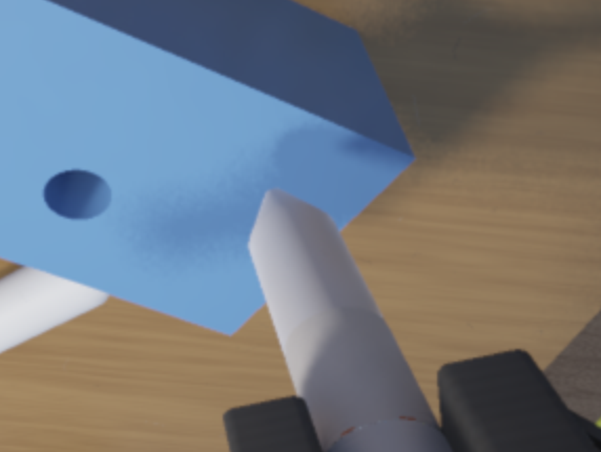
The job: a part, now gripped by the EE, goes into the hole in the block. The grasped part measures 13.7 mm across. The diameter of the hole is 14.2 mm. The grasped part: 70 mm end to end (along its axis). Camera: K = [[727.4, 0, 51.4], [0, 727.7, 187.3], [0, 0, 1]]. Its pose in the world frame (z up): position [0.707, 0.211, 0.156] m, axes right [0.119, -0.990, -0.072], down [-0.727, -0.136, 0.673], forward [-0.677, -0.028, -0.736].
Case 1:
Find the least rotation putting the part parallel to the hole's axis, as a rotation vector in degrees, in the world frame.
[-2, -9, 0]
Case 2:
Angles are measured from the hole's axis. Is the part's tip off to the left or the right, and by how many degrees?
The left, 4.5°
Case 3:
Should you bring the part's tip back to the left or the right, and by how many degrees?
The right, 4.5°
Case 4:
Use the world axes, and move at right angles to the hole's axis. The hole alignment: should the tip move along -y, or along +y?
+y
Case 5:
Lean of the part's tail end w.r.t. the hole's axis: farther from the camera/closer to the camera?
Closer
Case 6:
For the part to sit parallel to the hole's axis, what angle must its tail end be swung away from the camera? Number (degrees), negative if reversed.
8.1
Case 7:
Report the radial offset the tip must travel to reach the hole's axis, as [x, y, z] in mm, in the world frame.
[-20.5, 32.1, 0.0]
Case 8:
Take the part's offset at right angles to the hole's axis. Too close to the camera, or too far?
Too close.
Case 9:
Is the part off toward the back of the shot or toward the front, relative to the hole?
Toward the front
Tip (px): (274, 196)
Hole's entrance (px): (77, 195)
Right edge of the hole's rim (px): (111, 193)
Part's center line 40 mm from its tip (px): (349, 375)
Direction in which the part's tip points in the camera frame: [0.02, -0.56, 0.83]
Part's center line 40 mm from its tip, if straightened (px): (320, 403)
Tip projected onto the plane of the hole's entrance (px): (261, 140)
